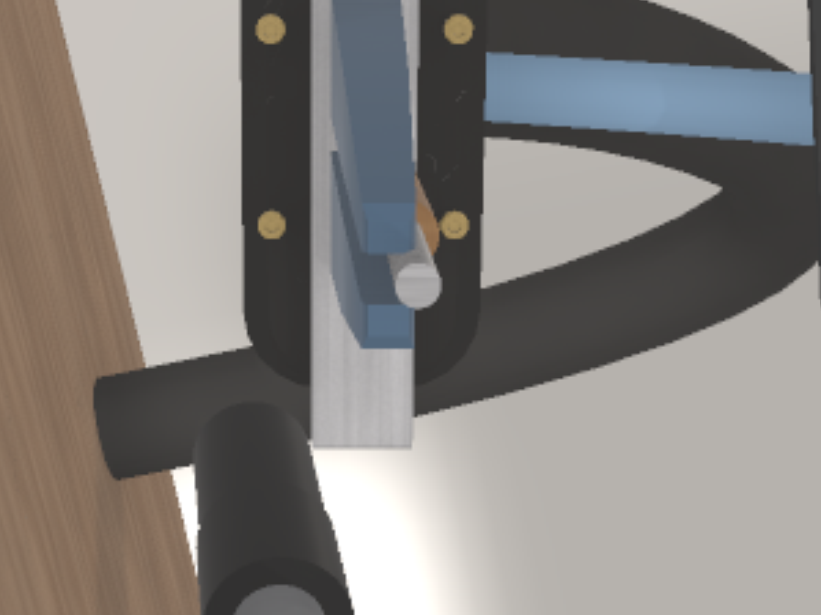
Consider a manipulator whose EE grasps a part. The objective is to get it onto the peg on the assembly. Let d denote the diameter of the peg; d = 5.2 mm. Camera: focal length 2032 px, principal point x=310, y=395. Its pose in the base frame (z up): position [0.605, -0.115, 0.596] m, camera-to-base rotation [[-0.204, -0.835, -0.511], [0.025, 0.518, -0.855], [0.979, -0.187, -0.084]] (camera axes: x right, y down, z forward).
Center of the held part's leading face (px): x=251, y=456
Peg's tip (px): x=418, y=285
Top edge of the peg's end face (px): x=418, y=263
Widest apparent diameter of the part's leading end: 117 px
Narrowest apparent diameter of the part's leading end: 109 px
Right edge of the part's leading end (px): x=310, y=454
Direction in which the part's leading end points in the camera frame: [-0.08, -0.33, 0.94]

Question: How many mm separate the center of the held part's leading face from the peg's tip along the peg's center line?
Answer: Hard to tell when looking along the axis: probably 29 to 53 mm. A look from the side would settle it.
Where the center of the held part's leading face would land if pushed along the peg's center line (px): x=262, y=360

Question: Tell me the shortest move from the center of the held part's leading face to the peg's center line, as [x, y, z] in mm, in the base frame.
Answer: [4.5, -2.3, 19.1]

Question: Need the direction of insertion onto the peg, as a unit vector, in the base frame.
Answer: [-0.31, -0.95, -0.04]

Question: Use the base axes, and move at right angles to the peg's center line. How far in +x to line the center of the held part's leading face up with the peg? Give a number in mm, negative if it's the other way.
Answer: 4.5

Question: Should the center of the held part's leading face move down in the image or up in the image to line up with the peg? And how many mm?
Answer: 8.7 mm up

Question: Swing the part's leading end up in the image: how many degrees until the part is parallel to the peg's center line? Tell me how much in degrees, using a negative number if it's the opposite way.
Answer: -6.6

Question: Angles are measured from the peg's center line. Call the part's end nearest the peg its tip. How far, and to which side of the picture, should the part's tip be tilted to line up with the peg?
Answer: 4.8° to the right

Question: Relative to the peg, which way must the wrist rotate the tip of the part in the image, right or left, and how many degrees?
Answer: Right, 4.8 degrees

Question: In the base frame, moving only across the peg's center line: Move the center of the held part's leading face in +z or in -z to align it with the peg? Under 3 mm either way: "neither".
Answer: +z
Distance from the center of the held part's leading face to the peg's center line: 19.8 mm
